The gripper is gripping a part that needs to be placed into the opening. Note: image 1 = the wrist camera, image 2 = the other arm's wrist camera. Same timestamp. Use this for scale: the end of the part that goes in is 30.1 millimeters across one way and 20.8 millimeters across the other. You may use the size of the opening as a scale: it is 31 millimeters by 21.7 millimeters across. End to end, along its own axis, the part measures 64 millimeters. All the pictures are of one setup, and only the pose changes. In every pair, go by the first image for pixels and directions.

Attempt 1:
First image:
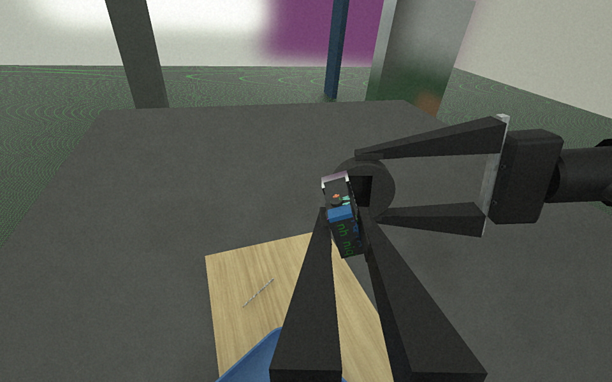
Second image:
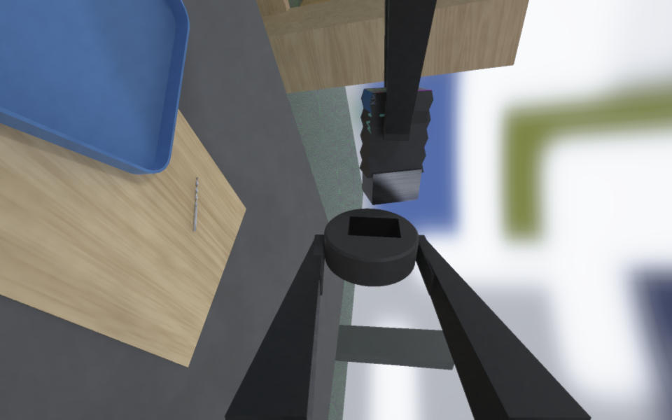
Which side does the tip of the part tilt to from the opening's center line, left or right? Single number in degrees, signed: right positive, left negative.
+0.4

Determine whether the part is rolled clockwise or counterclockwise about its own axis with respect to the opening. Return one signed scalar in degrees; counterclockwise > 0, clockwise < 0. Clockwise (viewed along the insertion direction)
+18.1

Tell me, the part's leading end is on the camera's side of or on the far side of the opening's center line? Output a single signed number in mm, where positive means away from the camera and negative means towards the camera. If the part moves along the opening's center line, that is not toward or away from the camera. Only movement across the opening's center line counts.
-13.7

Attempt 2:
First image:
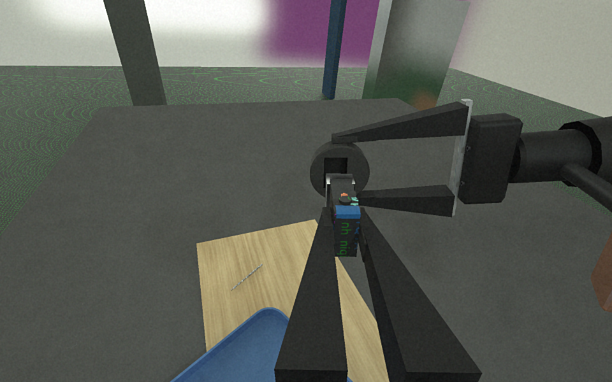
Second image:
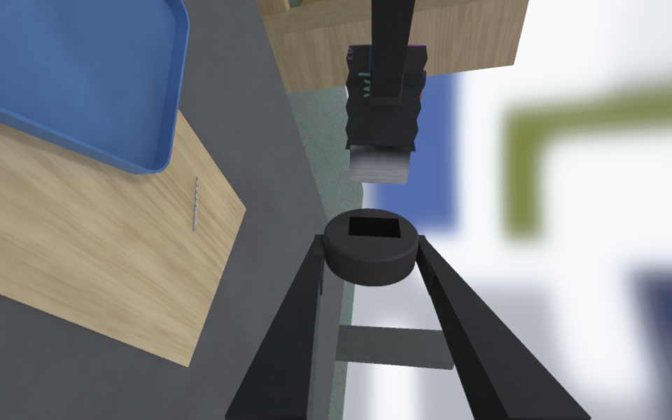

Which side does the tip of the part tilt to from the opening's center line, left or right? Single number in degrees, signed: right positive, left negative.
0.0

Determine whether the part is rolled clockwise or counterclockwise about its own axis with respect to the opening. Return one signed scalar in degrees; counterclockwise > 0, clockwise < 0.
0.0

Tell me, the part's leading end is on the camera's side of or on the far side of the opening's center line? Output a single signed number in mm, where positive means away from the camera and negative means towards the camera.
0.0

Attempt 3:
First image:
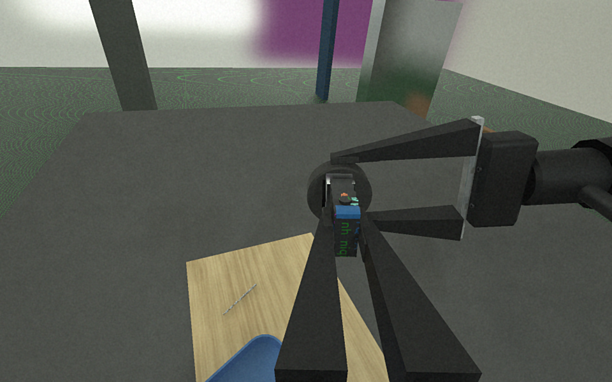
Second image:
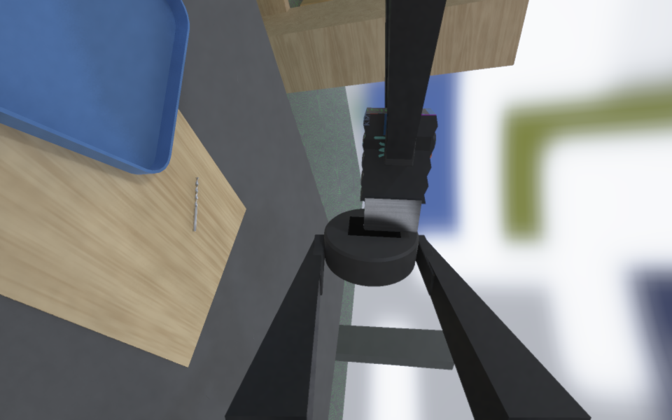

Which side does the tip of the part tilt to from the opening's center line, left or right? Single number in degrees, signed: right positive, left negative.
+1.3

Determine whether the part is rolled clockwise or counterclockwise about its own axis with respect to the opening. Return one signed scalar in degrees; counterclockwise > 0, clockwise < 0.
0.0

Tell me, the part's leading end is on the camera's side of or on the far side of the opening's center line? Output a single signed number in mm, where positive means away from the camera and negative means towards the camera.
-8.0

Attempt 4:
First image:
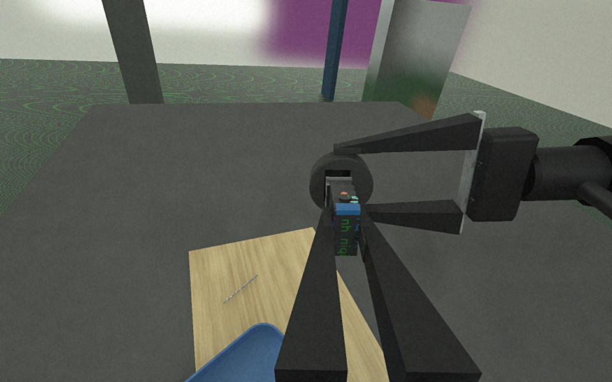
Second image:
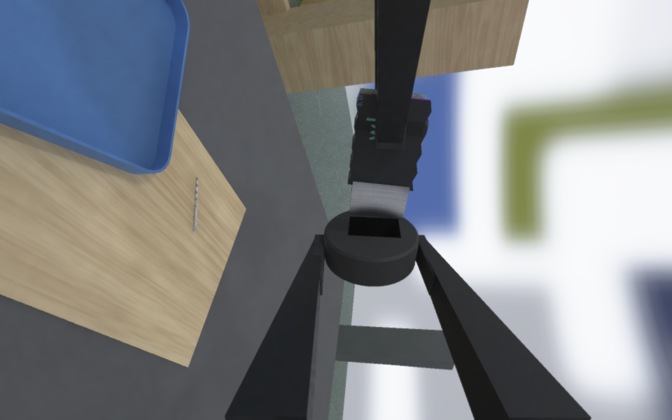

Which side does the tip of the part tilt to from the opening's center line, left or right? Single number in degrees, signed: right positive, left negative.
-1.0

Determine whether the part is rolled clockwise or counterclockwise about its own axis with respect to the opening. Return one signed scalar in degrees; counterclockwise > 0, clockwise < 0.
+1.3

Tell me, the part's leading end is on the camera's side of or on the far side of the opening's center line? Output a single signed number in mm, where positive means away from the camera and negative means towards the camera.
+0.1
